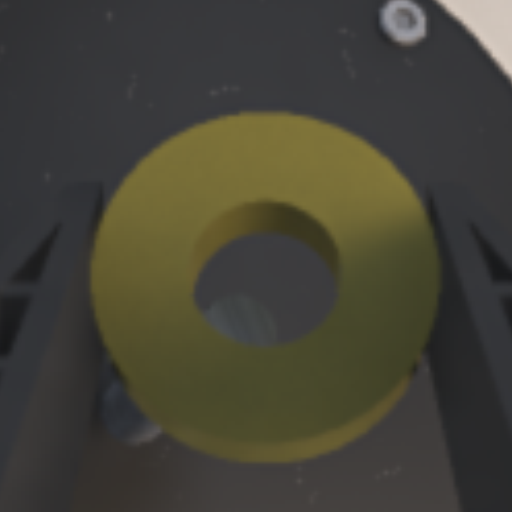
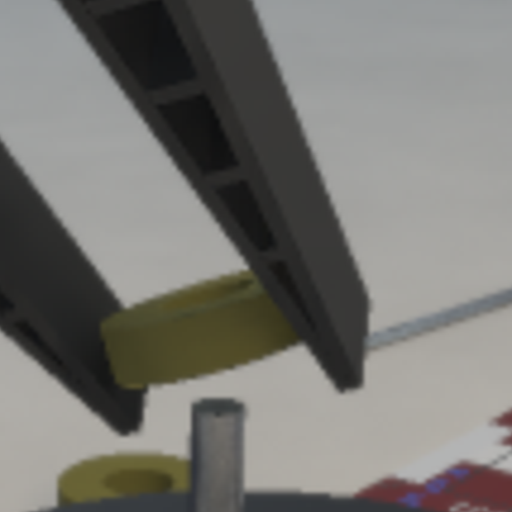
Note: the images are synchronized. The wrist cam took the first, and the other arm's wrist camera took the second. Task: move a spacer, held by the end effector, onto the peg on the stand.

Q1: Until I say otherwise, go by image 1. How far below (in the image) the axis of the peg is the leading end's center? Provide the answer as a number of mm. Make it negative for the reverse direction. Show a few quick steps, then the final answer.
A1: Leading end at (265, 301), peg at (239, 333)
Gap along the axis ≈ 7.3 mm
Pushed straight on, it lands at (240, 320)
Its miss has a component of 12.8 px up in the image
Scale that way ≈ 10.37 px/mm
Offset = 12.8 / 10.37 = 1.2 mm
Answer: -1.2

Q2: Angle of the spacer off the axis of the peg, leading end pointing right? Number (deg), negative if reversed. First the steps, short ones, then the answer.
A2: Leading end at (265, 301)
10 mm back along its center line: (265, 265)
If it were straight, that would be at (303, 272)
The difference has a component of 36.2 px left
At about 11.22 px/mm, that's 36.2 / 11.22 = 3.2 mm
Its back end leans asin(3.2 / 10) = 19° that way, so its leading end points right
Answer: 19

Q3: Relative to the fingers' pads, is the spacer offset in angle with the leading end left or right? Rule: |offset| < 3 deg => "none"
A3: none

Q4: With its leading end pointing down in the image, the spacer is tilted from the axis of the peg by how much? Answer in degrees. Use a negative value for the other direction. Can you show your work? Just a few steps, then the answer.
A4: Leading end at (265, 301)
10 mm back along its center line: (265, 265)
If it were straight, that would be at (303, 272)
The difference has a component of 5.1 px up in the image
At about 11.39 px/mm, that's 5.1 / 11.39 = 0.4 mm
Its back end leans asin(0.4 / 10) = 2° that way, so its leading end points down in the image
Answer: 2
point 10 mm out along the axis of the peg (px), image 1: (274, 307)
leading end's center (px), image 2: (222, 352)
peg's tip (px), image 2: (218, 406)
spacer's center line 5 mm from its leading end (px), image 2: (212, 317)
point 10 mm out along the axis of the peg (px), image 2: (219, 336)
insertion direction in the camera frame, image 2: [0.01, 0.91, 0.41]
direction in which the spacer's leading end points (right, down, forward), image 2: [0.29, 0.93, 0.23]
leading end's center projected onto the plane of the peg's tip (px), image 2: (221, 403)

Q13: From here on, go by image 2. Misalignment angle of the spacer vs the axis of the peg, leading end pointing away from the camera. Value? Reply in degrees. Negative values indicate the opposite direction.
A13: -9
